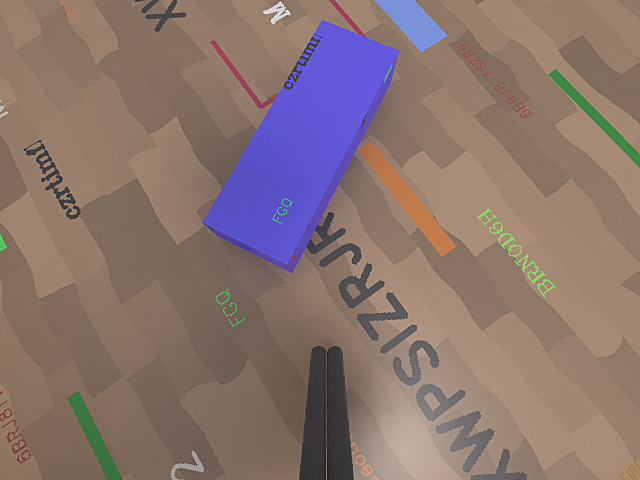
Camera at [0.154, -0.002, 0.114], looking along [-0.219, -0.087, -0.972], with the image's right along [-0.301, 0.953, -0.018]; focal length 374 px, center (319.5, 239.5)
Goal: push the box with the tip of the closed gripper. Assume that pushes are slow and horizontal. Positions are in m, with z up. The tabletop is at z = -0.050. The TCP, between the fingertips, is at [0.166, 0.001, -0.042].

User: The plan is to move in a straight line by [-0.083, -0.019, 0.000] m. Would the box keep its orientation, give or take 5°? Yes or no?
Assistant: Yes

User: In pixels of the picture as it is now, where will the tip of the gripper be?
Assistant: [340, 165]

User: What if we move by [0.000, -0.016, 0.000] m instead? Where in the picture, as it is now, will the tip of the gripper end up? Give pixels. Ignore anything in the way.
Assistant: [289, 350]
